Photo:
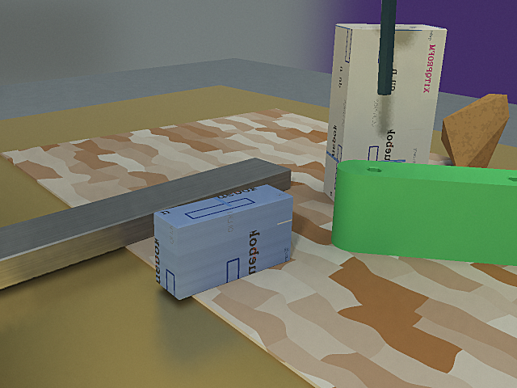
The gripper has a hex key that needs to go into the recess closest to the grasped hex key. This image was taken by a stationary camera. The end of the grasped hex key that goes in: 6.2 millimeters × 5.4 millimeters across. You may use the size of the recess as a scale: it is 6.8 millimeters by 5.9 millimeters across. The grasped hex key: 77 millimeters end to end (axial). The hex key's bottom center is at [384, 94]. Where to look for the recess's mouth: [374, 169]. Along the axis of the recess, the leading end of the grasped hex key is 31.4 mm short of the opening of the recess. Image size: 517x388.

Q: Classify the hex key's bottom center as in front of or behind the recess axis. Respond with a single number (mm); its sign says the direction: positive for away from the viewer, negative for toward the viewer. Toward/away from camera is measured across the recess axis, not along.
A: 1.0

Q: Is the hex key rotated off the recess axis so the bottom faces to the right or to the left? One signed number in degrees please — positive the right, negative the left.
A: 3

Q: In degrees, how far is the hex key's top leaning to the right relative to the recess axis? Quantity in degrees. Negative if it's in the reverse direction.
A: -3

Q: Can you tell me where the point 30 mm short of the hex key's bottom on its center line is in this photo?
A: [388, 15]

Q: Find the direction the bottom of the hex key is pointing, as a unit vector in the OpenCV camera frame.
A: [0.03, 0.93, 0.37]

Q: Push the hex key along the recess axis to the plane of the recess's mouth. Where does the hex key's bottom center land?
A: [376, 168]

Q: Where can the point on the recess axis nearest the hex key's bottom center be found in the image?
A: [382, 94]
